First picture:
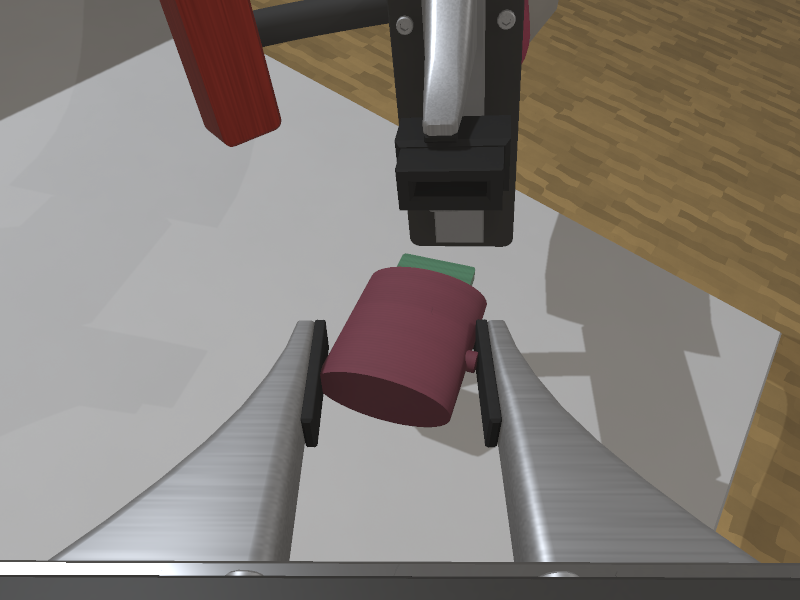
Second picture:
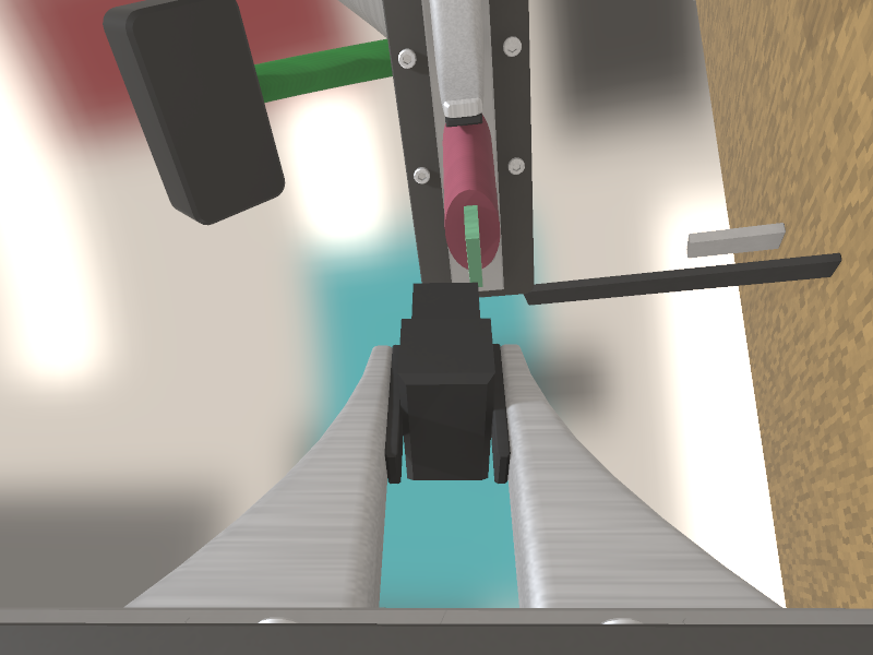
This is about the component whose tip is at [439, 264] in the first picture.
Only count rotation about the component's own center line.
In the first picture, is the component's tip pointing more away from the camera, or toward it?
away
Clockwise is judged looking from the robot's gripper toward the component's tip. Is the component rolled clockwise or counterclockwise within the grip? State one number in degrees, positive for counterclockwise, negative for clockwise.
+0.1
